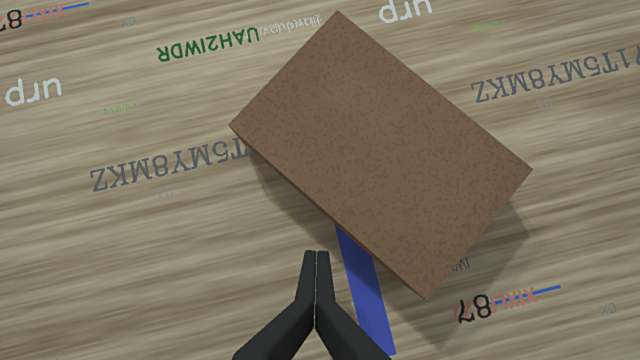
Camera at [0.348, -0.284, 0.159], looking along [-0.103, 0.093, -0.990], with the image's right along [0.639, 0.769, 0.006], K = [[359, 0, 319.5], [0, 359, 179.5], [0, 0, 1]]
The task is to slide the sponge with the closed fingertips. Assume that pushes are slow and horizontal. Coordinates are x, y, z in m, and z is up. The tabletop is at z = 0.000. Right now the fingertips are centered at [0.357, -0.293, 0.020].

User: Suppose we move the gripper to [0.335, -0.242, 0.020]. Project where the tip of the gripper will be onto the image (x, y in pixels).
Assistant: [379, 137]

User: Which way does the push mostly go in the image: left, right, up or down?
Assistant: up

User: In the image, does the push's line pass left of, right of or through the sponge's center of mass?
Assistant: Through it

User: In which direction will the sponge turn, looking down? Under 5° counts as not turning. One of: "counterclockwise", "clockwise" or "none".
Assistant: none

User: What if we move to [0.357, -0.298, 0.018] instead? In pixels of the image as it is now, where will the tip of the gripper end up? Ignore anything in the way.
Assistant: [305, 273]
